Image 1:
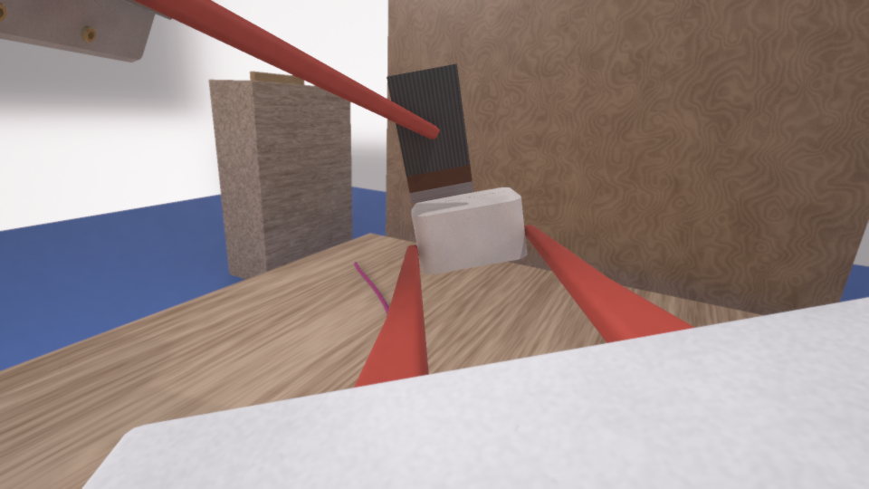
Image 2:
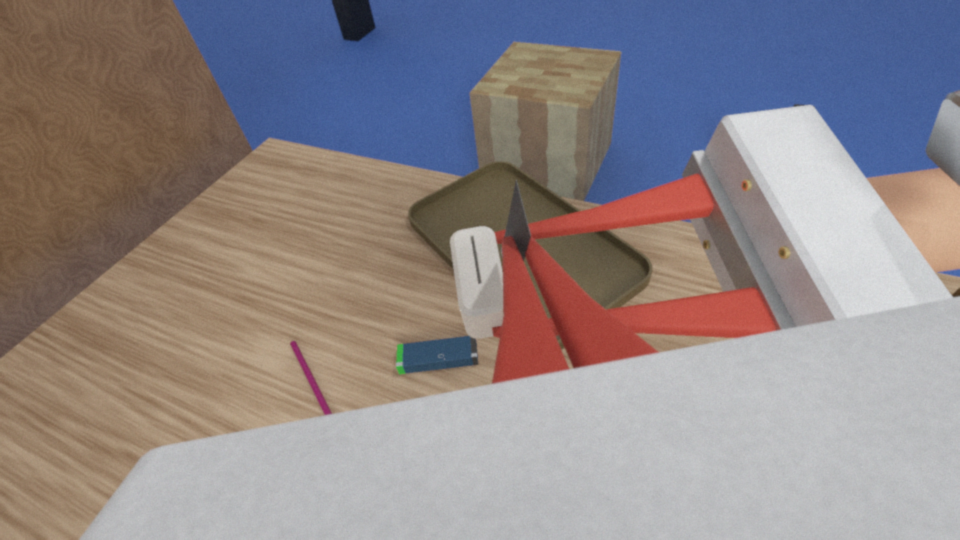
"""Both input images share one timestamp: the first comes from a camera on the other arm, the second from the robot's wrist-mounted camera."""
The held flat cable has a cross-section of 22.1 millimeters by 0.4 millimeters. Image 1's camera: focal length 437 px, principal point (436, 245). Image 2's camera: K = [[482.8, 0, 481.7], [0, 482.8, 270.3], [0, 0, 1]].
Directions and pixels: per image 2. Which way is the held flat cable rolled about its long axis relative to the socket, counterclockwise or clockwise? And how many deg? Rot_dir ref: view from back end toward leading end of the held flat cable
counterclockwise, 1 degree

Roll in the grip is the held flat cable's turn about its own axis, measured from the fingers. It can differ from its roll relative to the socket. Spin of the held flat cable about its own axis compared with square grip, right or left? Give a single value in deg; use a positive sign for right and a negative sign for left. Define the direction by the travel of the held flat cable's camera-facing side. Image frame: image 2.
0

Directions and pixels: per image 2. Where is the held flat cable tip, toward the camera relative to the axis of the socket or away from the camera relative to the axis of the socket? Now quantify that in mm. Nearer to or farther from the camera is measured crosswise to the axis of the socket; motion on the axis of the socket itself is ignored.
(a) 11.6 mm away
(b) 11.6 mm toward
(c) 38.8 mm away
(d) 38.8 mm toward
b

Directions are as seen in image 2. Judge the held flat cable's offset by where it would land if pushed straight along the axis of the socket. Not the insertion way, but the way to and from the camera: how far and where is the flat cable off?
11.6 mm too close to the camera

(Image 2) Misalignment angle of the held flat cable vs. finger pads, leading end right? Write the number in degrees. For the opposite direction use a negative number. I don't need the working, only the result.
-9
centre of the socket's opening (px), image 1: (473, 196)
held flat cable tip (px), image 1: (442, 197)
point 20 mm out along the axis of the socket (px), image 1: (466, 142)
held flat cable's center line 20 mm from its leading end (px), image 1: (433, 141)
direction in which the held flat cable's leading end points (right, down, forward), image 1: [0.16, 0.88, 0.45]
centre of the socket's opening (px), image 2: (475, 258)
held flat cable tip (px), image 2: (506, 275)
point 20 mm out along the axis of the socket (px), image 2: (470, 230)
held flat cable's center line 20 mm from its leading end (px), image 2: (513, 246)
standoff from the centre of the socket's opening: 3.7 mm
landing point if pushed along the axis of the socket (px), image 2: (506, 280)
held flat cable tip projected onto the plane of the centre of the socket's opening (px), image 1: (444, 207)
